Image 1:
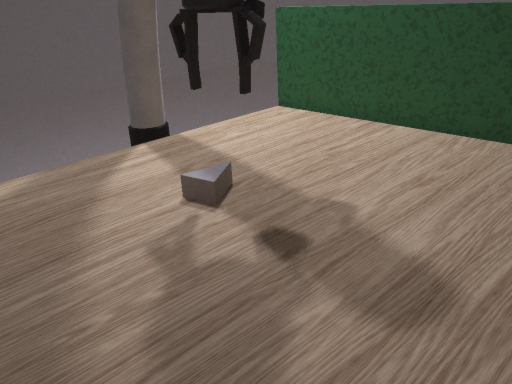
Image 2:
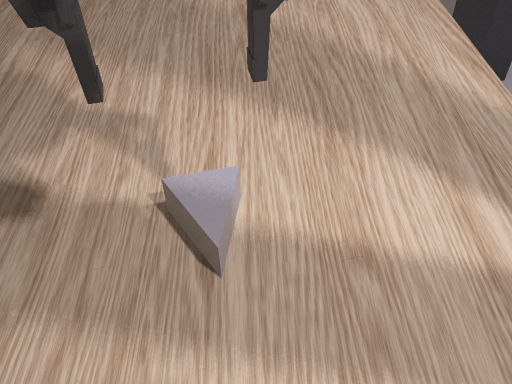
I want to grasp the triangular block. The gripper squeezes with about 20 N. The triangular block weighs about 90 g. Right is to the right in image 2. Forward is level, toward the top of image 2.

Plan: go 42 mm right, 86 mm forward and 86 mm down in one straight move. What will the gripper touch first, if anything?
Nothing
